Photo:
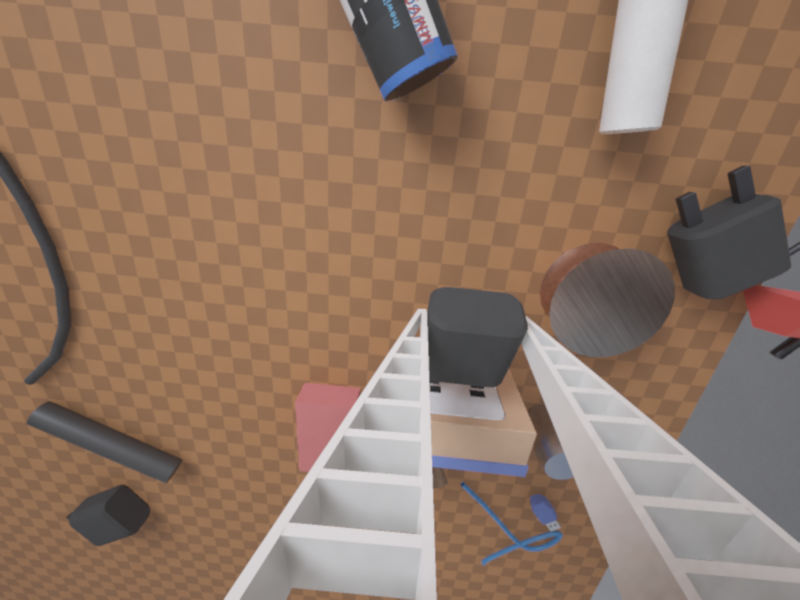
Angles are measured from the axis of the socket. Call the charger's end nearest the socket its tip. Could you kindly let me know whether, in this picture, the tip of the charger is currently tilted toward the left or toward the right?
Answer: The tip is tilted toward the left.
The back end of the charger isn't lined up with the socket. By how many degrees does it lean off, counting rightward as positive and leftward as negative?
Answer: +4°
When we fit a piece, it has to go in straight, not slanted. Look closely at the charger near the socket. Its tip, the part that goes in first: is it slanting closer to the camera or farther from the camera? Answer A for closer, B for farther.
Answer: B
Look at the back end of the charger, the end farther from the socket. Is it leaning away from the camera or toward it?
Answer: Toward it
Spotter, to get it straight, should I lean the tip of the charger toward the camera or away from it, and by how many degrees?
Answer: Toward the camera, 20°
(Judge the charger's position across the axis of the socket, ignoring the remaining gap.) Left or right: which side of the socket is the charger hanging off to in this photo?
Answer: left
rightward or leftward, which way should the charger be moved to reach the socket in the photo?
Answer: rightward
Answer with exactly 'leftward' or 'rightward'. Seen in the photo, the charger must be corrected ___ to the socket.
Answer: rightward
